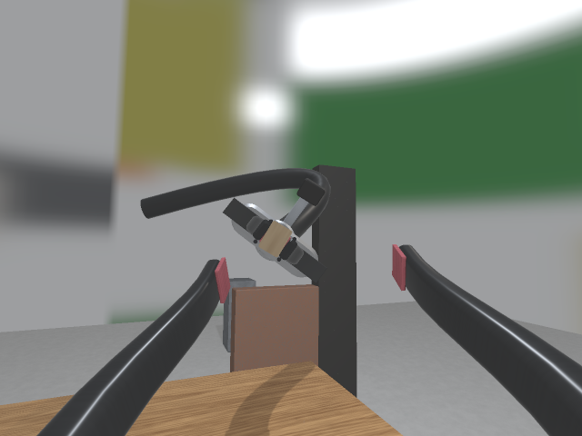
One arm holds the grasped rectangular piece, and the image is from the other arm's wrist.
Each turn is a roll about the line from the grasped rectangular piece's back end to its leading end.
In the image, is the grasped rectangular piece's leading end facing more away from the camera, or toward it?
Toward

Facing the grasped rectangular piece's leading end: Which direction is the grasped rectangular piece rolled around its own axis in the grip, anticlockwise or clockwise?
Anticlockwise

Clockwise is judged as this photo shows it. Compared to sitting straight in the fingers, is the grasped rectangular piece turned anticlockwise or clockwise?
Anticlockwise
